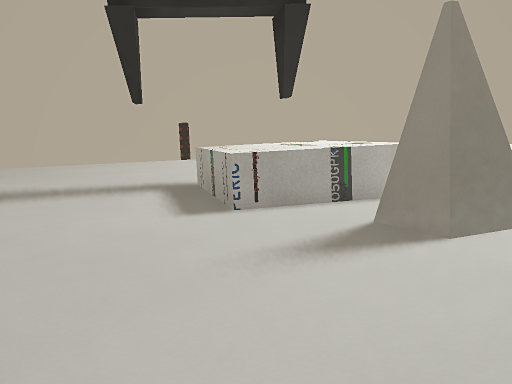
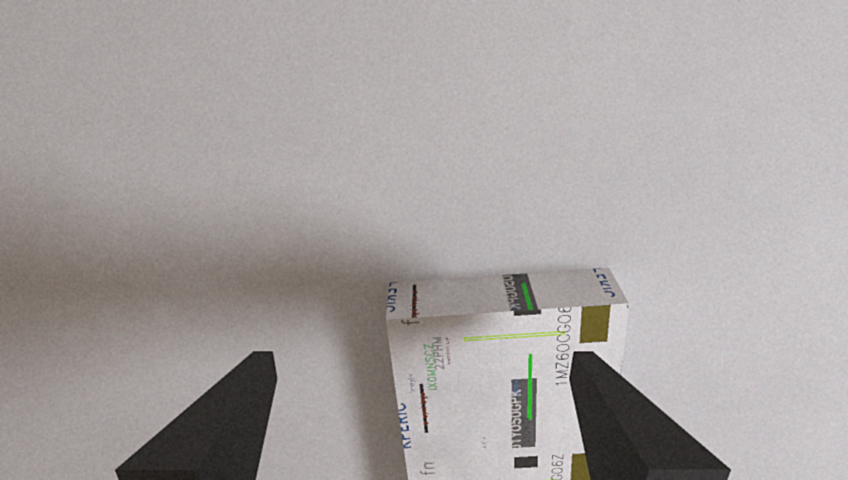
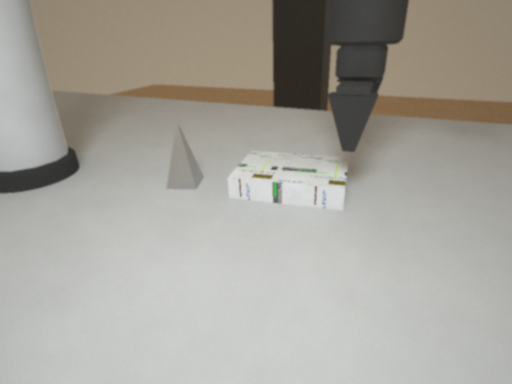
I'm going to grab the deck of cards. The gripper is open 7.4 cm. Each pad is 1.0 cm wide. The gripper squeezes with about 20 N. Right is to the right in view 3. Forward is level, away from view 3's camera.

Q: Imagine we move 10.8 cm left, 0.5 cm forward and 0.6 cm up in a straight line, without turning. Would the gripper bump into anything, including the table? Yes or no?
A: No
